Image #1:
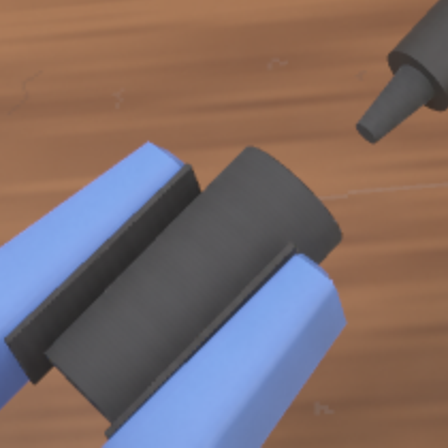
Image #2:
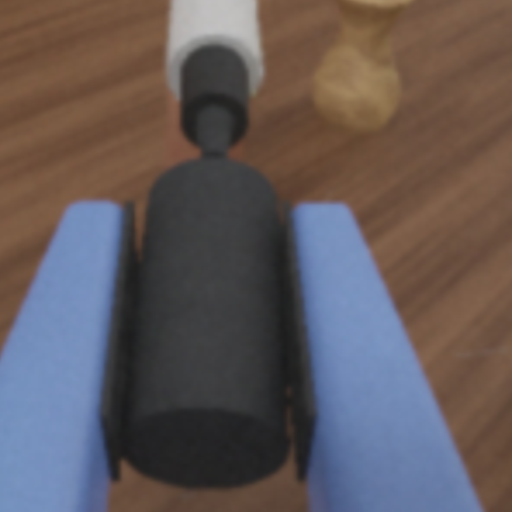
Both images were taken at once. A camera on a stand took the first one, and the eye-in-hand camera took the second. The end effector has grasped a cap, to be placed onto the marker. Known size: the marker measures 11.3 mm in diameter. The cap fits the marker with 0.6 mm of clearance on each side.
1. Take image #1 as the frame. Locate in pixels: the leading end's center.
(294, 192)
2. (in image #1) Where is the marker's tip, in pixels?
(365, 133)
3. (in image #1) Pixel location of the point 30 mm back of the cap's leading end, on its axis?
(117, 378)
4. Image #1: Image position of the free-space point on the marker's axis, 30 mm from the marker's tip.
(196, 305)
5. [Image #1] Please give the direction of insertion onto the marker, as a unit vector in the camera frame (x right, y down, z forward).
[0.68, -0.62, 0.40]
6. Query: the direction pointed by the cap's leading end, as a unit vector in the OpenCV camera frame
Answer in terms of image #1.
[0.68, -0.67, 0.31]
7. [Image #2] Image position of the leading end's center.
(212, 206)
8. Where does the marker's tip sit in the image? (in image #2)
(214, 161)
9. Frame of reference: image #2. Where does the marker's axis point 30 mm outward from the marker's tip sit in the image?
(215, 321)
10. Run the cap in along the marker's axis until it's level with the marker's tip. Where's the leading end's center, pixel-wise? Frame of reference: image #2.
(212, 150)
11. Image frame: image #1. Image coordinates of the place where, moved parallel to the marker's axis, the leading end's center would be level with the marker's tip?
(362, 124)
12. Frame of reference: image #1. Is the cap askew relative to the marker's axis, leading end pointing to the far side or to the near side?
near side
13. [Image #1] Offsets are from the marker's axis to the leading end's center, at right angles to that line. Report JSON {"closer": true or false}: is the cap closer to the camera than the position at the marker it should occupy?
{"closer": true}
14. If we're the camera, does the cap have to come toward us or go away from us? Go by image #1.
away from us
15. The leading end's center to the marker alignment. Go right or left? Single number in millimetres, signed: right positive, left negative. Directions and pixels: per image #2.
0.3
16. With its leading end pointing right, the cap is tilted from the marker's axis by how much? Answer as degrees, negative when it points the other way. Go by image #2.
2
